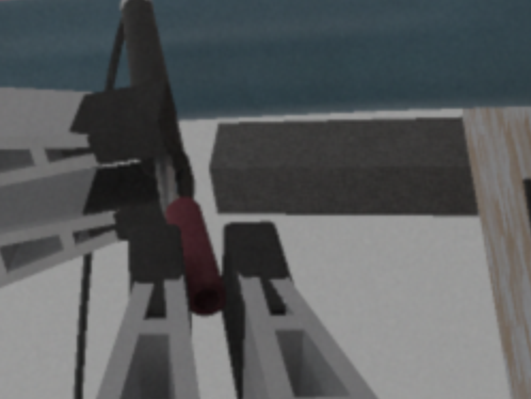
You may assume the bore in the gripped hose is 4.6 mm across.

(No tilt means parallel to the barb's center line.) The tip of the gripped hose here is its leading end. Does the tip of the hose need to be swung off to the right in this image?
Yes.

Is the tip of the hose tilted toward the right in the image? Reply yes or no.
no

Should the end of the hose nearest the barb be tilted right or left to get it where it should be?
right

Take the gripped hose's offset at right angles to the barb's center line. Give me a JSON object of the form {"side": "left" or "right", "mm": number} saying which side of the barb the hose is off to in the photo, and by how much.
{"side": "right", "mm": 2.4}

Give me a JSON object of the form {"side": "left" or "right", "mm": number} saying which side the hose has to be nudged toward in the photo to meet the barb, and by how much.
{"side": "left", "mm": 2.4}
